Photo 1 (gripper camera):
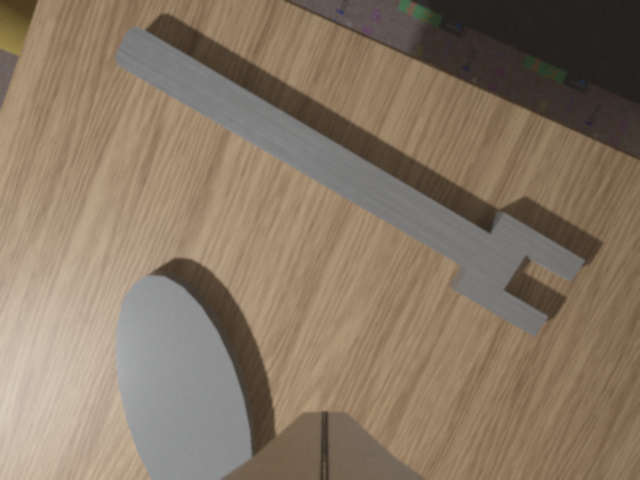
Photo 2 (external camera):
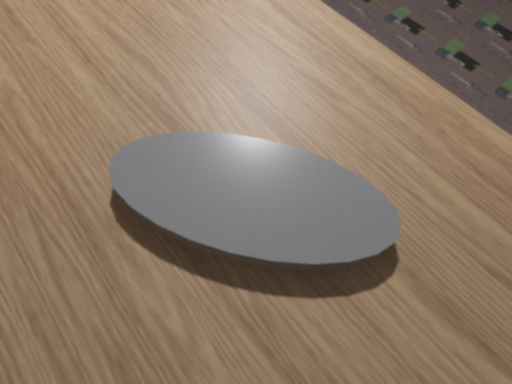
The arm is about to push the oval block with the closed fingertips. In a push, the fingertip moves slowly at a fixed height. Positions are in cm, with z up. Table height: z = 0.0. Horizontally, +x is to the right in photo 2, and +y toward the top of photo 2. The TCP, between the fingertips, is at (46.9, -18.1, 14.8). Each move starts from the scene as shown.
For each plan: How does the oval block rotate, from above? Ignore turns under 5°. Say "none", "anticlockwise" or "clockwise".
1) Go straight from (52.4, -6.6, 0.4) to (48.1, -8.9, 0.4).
clockwise
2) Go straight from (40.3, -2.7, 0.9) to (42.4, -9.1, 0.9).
anticlockwise
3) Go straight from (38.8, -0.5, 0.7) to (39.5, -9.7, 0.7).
anticlockwise
